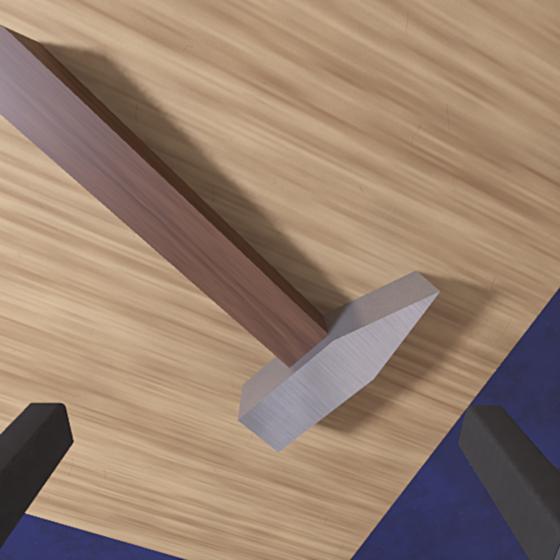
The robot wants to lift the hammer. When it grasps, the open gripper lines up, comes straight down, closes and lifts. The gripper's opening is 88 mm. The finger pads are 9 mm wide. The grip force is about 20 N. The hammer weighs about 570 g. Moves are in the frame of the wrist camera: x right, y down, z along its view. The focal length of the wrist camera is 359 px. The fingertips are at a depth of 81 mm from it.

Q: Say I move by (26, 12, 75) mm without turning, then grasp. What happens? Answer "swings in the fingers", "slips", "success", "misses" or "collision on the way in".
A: misses
